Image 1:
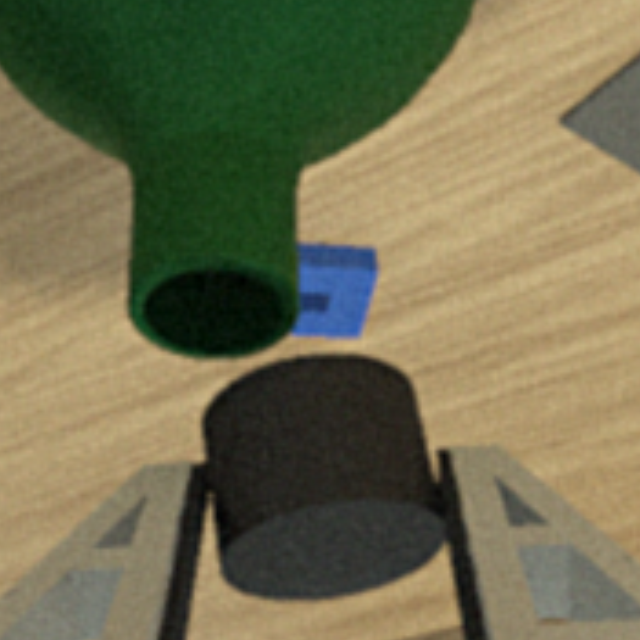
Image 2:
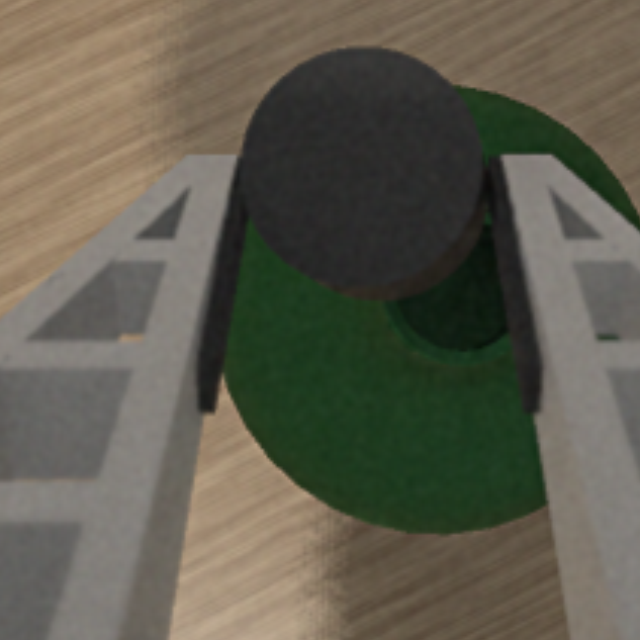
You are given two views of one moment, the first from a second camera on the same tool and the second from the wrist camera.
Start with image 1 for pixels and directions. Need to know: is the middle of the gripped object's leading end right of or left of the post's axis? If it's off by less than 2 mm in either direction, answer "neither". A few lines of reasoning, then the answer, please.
Leading end at (308, 411), post at (214, 313)
Gap along the axis ≈ 6.0 mm
Pushed straight on, it lands at (306, 360)
Its miss has a component of 92.0 px right
Scale that way ≈ 10.56 px/mm
Offset = 92.0 / 10.56 = 8.7 mm
Answer: right
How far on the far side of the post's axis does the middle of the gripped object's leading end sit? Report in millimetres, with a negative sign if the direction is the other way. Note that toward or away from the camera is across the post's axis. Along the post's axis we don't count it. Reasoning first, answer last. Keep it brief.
Leading end at (308, 411), post at (214, 313)
Gap along the axis ≈ 6.0 mm
Pushed straight on, it lands at (306, 360)
Its miss has a component of 47.7 px away from the camera
Scale that way ≈ 6.18 px/mm
Offset = 47.7 / 6.18 = 7.7 mm
Answer: 7.7
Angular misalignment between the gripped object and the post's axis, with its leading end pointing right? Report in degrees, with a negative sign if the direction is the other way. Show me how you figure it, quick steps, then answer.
Leading end at (308, 411)
10 mm back along its center line: (325, 504)
If it were straight, that would be at (311, 504)
The difference has a component of 13.5 px right
At about 10.93 px/mm, that's 13.5 / 10.93 = 1.2 mm
Its rear end leans asin(1.2 / 10) = 7° that way, so its leading end points left
Answer: -7
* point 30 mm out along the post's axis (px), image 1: (211, 613)
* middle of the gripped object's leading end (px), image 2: (379, 192)
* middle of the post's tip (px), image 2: (461, 284)
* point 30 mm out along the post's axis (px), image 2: (487, 263)
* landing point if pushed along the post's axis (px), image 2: (379, 199)
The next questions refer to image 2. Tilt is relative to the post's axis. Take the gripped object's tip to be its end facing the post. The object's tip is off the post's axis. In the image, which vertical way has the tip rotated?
Down
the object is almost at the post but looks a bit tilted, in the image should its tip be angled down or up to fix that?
its tip should be angled up.
